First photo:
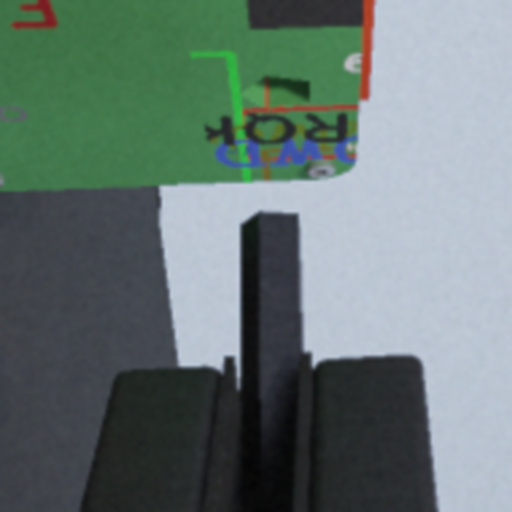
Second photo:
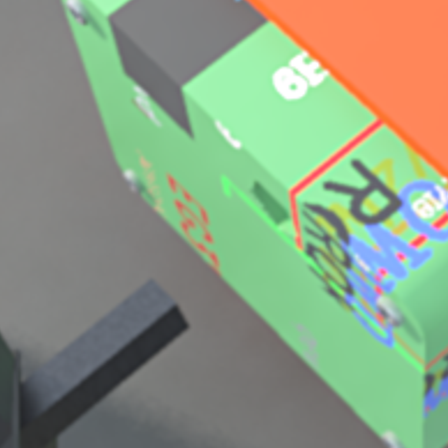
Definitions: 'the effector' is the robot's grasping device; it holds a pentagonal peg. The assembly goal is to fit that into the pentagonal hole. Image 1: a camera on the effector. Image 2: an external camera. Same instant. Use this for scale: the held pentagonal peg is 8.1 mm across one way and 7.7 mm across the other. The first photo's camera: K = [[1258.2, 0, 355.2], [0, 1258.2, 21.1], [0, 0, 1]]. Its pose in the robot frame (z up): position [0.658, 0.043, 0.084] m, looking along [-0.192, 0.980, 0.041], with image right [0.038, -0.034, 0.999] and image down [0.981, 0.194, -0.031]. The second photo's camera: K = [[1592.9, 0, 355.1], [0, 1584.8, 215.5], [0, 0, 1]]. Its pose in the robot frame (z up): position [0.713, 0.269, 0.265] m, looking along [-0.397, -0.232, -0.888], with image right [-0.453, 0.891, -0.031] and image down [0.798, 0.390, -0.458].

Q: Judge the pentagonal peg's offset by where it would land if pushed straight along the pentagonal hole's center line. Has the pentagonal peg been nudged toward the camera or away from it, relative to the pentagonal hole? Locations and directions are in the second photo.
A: Away from it

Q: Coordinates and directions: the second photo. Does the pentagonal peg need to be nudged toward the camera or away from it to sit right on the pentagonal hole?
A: Toward it

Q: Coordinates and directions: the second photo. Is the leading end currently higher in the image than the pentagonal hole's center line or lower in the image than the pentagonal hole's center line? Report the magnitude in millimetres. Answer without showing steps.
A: lower, 0.8 mm

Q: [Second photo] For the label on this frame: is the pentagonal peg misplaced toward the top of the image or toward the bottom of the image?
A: Bottom

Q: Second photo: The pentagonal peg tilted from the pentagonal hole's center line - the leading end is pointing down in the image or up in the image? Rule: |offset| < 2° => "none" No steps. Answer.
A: none
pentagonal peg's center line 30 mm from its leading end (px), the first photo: [276, 467]
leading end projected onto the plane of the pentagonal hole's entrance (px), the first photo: [271, 94]
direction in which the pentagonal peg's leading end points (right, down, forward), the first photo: [-0.05, -0.85, 0.52]

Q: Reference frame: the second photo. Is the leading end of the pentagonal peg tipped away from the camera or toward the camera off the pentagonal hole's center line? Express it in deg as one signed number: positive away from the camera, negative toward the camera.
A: 0.0
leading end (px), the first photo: [272, 222]
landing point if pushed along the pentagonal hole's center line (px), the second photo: [276, 215]
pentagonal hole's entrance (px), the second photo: [273, 209]
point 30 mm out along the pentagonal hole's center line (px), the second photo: [94, 354]
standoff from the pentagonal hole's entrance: 18.4 mm
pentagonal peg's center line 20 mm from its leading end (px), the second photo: [45, 402]
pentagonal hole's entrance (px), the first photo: [278, 93]
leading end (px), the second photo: [168, 302]
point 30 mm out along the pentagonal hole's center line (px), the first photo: [282, 309]

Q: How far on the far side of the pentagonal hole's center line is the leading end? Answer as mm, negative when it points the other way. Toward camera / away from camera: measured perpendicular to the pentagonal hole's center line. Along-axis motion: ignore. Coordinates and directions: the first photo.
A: +0.4
